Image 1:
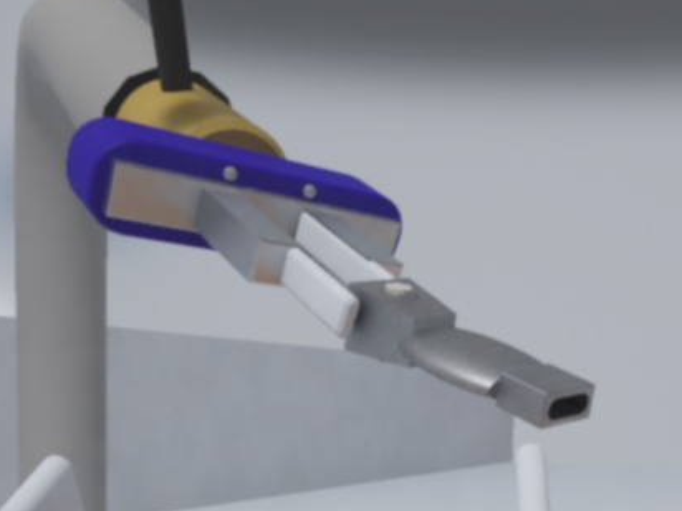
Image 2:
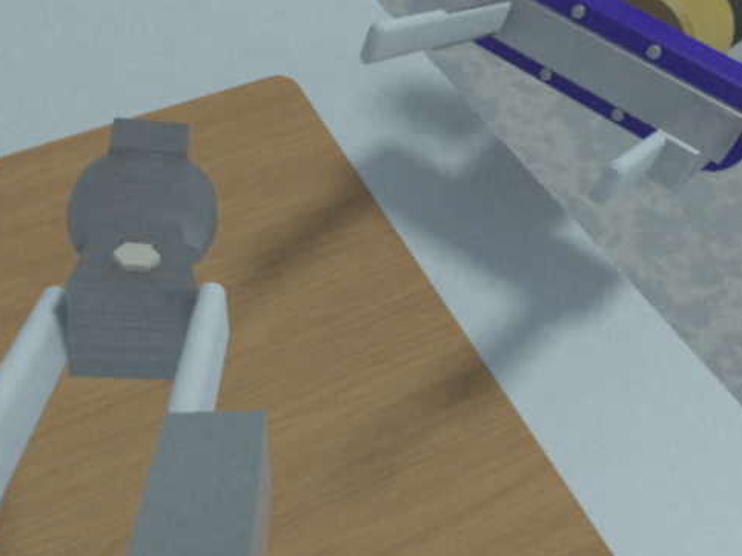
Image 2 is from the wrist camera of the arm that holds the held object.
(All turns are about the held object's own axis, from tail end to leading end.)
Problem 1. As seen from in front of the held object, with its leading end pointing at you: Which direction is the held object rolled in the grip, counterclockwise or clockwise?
counterclockwise
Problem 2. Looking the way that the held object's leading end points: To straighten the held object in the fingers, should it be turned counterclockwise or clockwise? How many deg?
counterclockwise, 10°
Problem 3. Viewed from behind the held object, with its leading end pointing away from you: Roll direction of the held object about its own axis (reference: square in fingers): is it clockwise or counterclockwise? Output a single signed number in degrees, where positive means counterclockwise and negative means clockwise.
-10
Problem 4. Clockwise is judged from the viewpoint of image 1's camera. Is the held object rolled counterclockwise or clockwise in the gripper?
counterclockwise
